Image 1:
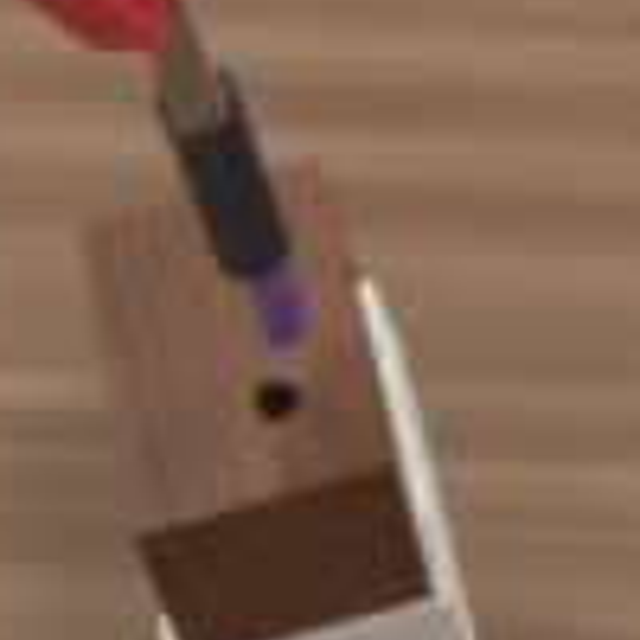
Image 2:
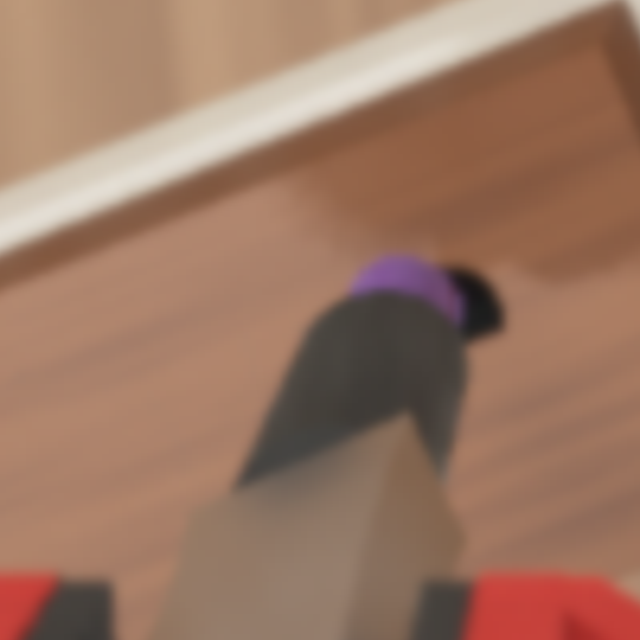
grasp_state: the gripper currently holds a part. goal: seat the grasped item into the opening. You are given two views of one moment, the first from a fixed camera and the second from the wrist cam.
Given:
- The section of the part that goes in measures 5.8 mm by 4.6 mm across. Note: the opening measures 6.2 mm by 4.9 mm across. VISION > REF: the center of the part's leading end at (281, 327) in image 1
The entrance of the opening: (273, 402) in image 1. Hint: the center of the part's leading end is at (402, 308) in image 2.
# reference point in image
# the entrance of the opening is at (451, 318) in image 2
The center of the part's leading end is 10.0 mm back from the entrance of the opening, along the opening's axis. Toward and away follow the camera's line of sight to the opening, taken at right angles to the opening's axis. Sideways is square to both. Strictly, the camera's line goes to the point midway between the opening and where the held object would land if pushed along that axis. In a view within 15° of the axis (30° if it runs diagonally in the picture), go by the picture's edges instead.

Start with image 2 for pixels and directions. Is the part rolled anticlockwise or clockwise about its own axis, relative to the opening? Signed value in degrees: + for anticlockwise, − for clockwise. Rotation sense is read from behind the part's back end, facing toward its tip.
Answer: 1
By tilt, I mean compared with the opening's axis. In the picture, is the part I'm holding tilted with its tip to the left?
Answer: Yes
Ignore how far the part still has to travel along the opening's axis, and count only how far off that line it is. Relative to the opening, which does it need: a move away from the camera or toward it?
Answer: away
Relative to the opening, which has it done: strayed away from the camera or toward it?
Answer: toward
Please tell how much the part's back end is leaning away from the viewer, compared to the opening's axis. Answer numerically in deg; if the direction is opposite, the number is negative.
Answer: -2
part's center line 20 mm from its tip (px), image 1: (232, 195)
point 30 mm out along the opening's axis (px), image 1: (203, 195)
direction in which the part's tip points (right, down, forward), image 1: [0.24, 0.53, 0.81]
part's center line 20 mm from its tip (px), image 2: (364, 421)
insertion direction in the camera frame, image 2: [0.06, -0.12, 0.99]
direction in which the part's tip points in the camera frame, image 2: [0.00, -0.12, 0.99]
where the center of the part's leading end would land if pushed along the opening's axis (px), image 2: (428, 263)
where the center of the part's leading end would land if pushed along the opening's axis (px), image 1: (303, 394)
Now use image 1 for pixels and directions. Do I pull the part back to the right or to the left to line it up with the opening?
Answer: left
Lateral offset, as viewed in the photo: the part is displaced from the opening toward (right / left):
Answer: Right
